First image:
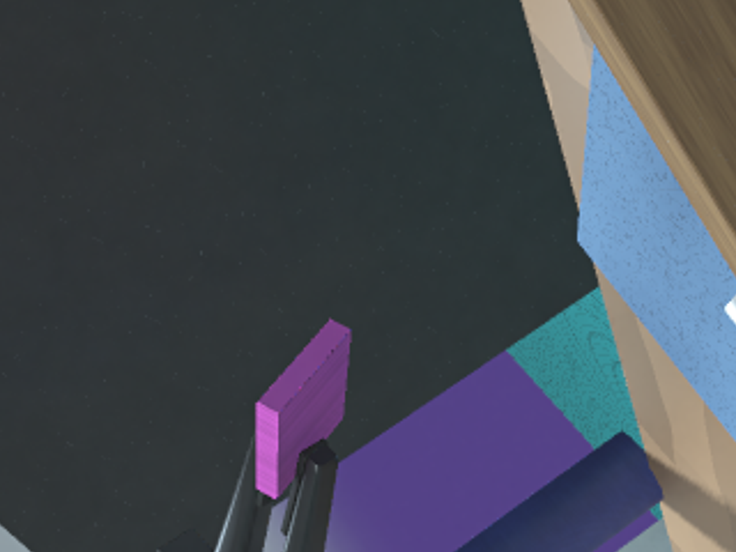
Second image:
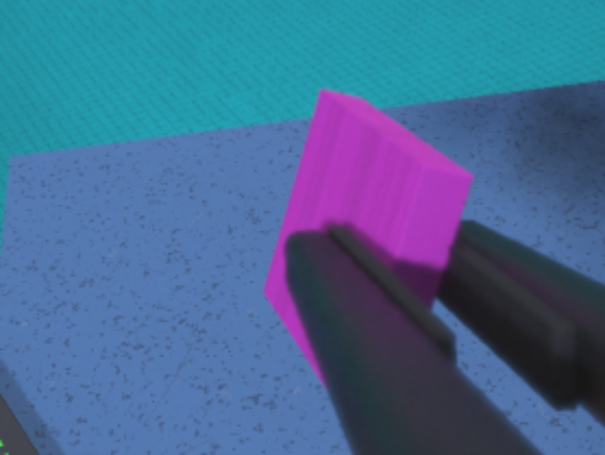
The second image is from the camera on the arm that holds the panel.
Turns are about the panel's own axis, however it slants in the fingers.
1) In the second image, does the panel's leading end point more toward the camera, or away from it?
Away

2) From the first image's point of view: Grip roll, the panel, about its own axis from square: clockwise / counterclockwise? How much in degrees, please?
Counterclockwise, 17 deg
